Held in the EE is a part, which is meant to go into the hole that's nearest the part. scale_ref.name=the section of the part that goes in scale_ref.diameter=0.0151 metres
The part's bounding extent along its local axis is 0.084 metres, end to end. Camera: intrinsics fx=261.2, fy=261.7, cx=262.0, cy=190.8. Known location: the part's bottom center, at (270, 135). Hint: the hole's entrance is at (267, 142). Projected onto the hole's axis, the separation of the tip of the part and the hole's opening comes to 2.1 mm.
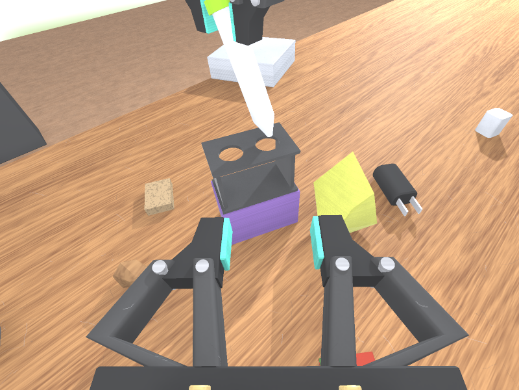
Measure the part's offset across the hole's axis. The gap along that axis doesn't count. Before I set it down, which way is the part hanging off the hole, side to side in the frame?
Right
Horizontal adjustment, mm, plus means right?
-2.3 mm
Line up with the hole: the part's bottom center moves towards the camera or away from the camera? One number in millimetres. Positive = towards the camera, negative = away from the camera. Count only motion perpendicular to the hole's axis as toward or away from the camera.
5.2
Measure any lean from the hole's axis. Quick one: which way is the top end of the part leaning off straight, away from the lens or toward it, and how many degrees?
Away from the lens, 14°
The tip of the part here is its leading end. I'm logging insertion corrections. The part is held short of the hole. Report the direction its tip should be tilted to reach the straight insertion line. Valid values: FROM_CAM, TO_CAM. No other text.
FROM_CAM
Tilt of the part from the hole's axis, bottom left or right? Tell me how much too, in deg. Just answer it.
Right, 16°
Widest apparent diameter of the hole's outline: 24 px
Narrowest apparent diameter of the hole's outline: 15 px
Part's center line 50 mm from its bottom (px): (243, 61)
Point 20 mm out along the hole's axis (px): (265, 117)
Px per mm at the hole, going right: 1.4
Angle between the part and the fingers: 21°
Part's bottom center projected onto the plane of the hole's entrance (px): (270, 138)
